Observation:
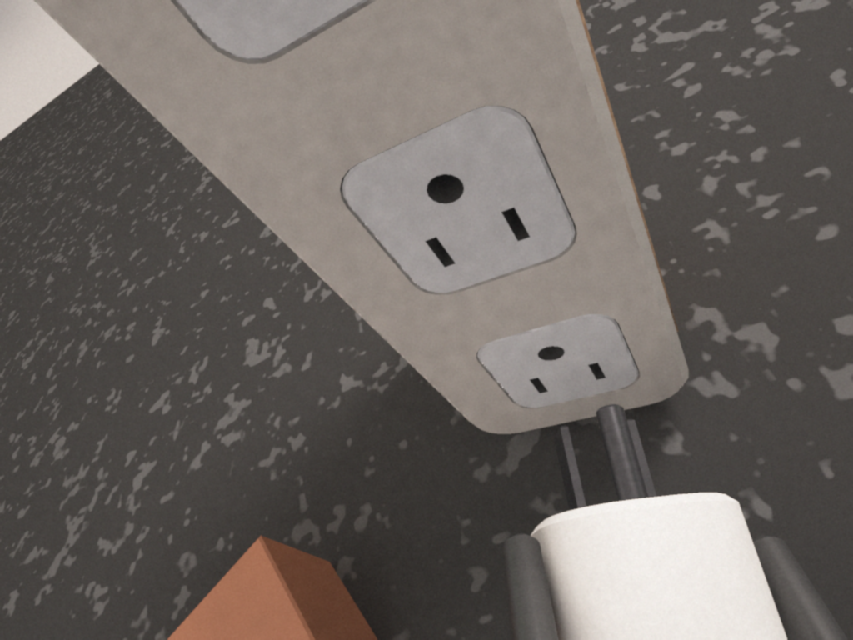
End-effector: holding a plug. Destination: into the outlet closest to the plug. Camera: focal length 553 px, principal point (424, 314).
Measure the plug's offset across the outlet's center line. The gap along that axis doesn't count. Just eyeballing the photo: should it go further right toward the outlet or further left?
It should go further left.

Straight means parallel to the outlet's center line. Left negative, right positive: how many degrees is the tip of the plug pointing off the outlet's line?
-3°

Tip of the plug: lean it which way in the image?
Right

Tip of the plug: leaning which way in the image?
Left

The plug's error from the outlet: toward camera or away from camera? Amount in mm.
Toward camera, 3.1 mm.

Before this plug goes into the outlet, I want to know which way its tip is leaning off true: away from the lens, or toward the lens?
Toward the lens

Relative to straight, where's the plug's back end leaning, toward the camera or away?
It's leaning away from the camera.

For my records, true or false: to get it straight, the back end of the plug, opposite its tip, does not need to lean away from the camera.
True
